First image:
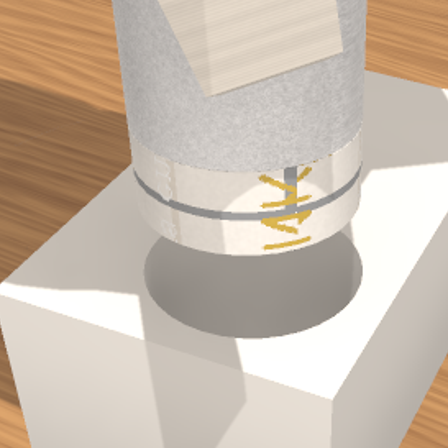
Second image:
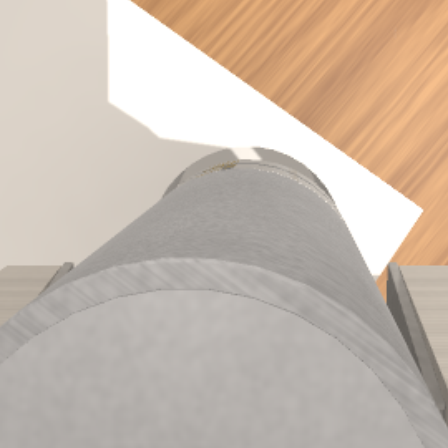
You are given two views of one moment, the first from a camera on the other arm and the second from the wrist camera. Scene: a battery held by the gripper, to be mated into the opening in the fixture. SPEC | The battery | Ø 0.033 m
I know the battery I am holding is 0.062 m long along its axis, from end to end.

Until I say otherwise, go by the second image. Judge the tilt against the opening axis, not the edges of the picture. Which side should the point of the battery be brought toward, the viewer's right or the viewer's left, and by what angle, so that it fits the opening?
The viewer's left, 3°

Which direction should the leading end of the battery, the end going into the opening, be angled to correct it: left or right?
left
